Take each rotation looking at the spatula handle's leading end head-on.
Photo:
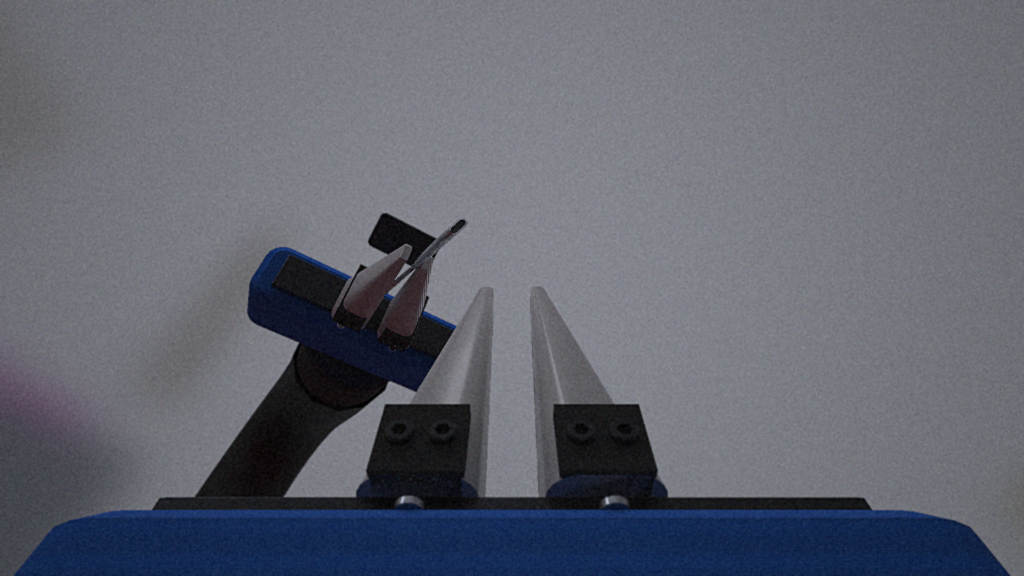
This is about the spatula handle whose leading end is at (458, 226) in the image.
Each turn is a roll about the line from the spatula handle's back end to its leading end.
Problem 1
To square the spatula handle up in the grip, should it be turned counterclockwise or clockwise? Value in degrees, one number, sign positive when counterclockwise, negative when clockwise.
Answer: 22.6
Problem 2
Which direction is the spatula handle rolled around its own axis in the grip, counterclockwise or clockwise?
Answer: Clockwise
